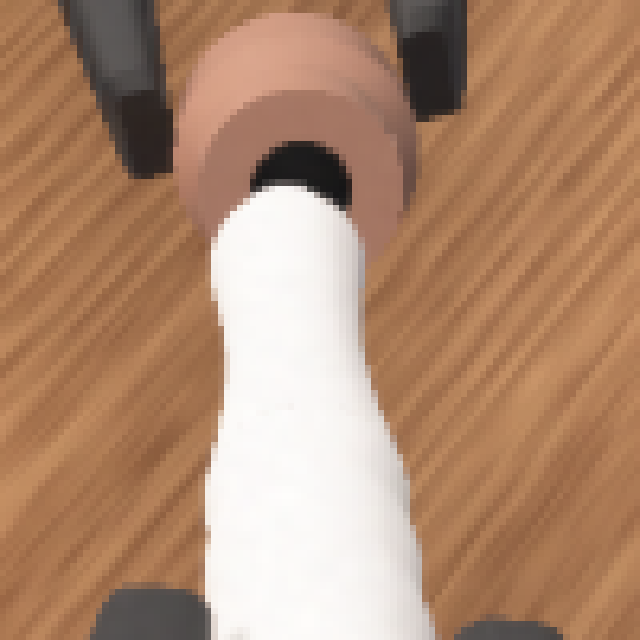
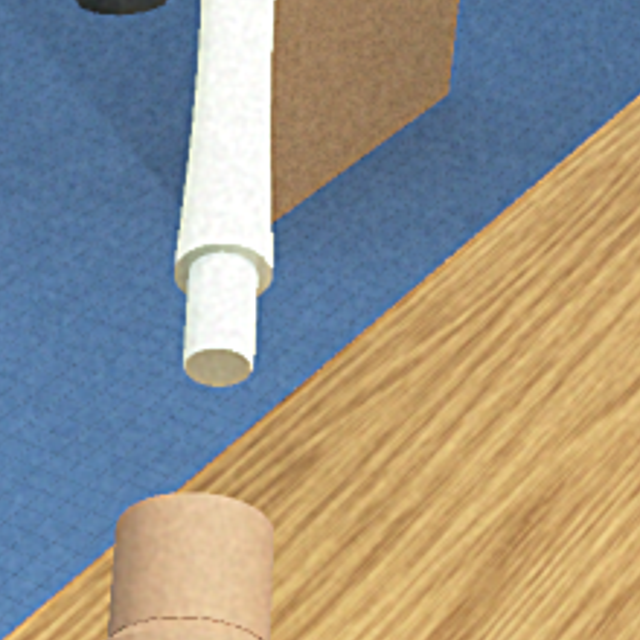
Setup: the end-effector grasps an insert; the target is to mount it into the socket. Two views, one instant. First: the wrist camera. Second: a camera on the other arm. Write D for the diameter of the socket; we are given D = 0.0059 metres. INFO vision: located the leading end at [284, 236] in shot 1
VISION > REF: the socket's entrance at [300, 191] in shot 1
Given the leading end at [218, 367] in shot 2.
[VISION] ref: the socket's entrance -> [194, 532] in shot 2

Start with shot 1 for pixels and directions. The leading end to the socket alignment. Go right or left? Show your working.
Leading end at [284, 236], socket at [300, 191]
Gap along the axis ≈ 14.3 mm
Pushed straight in, it lands at [280, 189]
Its miss has a component of 19.7 px left
Scale that way ≈ 17.74 px/mm
Offset = 19.7 / 17.74 = 1.1 mm
Answer: right
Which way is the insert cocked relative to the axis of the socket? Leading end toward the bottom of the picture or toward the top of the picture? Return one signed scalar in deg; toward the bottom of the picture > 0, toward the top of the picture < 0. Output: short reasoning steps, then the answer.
Leading end at [284, 236]
50 mm back along its center line: [304, 473]
If it were straight, that would be at [304, 473]
The difference has a component of 0.0 px toward the bottom of the picture
At about 24.96 px/mm, that's 0.0 / 24.96 = 0.0 mm
Its back end leans asin(0.0 / 50) = 0° that way
Answer: 0
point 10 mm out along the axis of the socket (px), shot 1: [304, 223]
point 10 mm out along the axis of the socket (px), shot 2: [201, 417]
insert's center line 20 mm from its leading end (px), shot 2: [229, 160]
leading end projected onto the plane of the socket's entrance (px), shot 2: [209, 531]
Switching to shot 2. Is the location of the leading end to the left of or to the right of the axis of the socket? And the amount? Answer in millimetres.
1.1 mm right
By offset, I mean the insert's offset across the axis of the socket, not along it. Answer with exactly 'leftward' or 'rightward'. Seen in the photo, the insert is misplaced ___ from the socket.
rightward
